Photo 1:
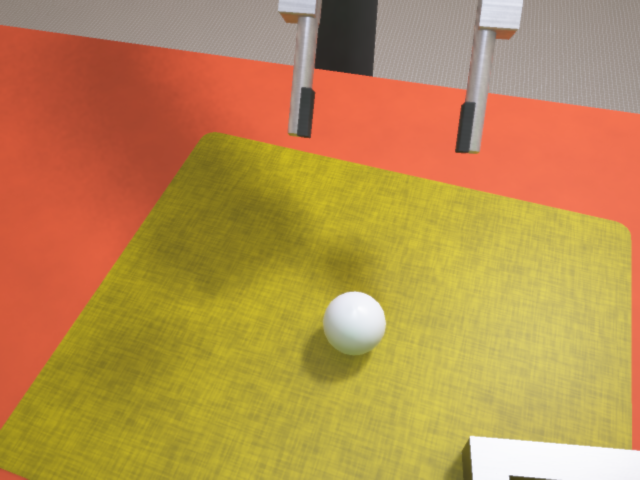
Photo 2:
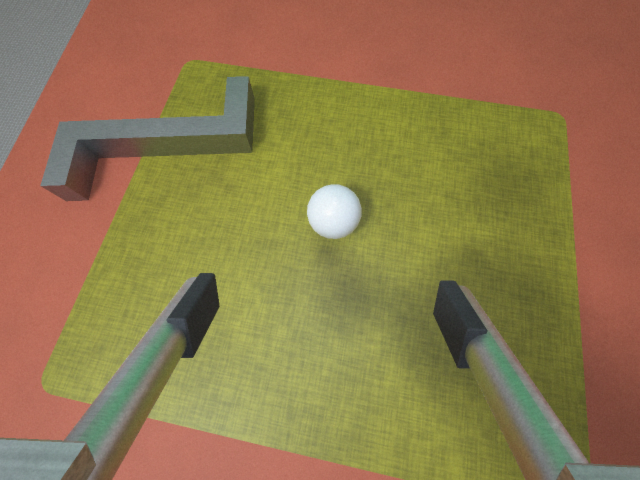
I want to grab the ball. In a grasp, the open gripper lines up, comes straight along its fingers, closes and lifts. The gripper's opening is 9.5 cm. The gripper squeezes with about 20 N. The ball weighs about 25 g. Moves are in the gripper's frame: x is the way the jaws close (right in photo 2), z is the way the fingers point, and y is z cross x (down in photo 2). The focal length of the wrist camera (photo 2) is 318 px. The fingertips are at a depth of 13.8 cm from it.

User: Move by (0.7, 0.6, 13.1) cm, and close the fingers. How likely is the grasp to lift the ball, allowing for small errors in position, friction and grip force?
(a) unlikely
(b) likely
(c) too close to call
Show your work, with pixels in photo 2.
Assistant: Open fingertips: (279, 205) and (396, 208)
Their height above the table: 1.6 cm
Way in: clear.
The fingers overlap it by 3.0 cm from their tips.
Width at the pads: 4.2 cm
Once gripped, the pads press on it head-on.
Weight: about 25 g
Center of mass: (334, 211)
The pads can hold that.
Answer: b
